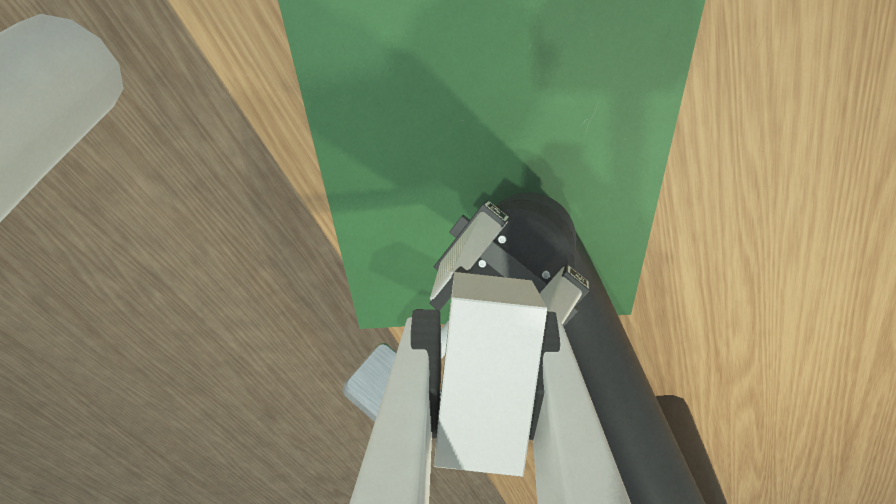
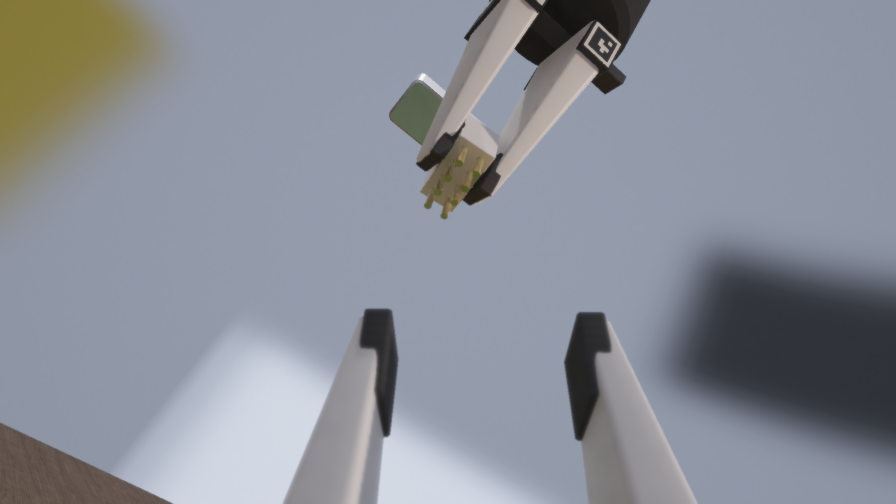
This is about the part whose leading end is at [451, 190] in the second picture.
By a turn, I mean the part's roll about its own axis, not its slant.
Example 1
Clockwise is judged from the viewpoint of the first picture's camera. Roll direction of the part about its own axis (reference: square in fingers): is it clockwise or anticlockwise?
Clockwise
